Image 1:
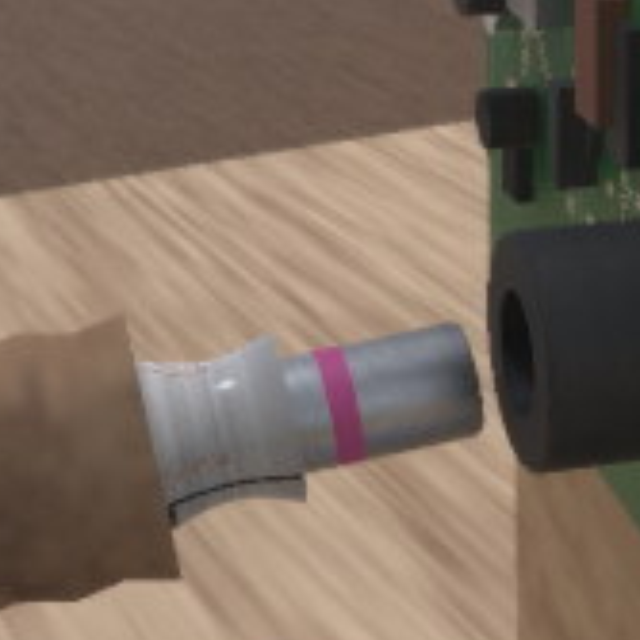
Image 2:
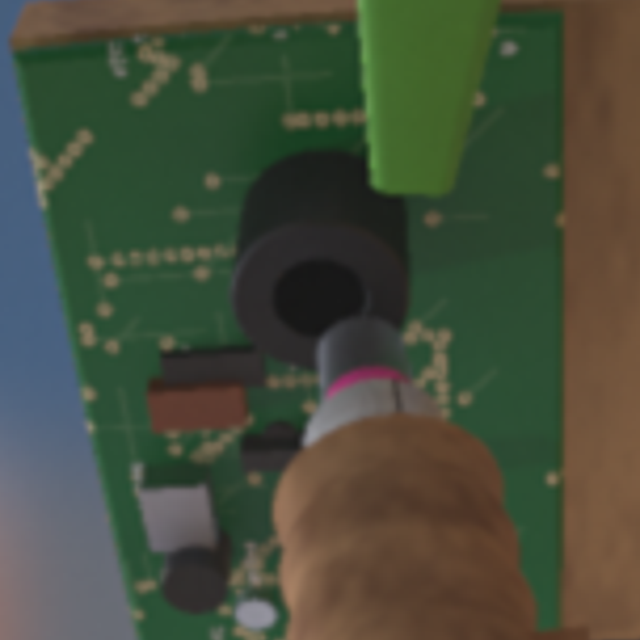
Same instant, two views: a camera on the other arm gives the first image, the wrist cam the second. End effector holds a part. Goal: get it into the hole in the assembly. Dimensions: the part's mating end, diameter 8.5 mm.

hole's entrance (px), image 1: [516, 353]
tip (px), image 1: [468, 377]
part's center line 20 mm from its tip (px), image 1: [194, 437]
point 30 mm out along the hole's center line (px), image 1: [79, 400]
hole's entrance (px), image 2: [320, 299]
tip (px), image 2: [361, 352]
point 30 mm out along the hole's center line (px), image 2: [310, 506]
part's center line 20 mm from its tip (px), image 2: [385, 484]
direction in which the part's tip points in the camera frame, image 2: [-0.15, -0.66, 0.74]
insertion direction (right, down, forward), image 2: [-0.05, -0.67, 0.74]
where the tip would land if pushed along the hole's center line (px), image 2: [361, 338]
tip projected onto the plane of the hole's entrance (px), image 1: [499, 374]

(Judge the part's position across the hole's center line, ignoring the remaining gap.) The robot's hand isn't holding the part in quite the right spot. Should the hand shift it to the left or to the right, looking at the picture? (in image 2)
It should shift it to the left.

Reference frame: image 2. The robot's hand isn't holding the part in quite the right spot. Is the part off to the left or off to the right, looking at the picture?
It's off to the right.

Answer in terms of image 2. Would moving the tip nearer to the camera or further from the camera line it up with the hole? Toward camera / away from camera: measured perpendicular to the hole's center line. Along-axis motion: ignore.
nearer

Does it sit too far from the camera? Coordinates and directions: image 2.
Yes.

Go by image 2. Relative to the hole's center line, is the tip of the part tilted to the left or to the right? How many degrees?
6° left

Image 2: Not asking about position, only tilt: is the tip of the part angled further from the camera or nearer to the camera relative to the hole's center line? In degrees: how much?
1° further

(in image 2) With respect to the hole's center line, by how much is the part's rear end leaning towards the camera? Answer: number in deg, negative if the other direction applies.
1

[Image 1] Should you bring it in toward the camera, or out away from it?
In toward the camera
